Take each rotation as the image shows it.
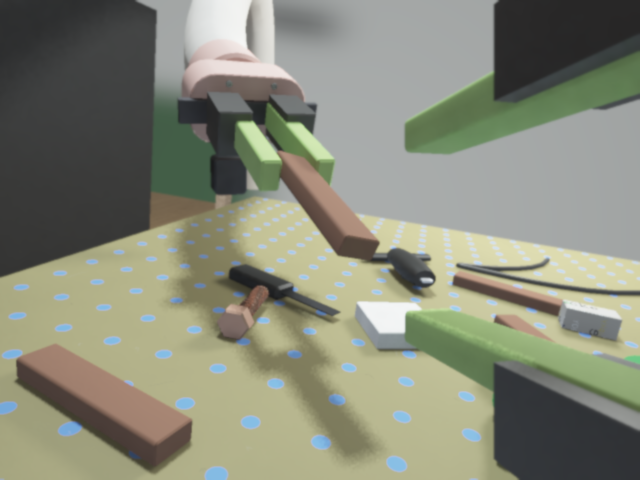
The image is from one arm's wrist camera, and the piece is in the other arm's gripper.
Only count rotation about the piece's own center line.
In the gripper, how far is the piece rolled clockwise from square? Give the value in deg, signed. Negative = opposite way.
+16
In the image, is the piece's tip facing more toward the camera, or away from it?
toward
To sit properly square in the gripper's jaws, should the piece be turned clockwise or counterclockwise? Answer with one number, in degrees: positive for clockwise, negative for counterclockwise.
-16
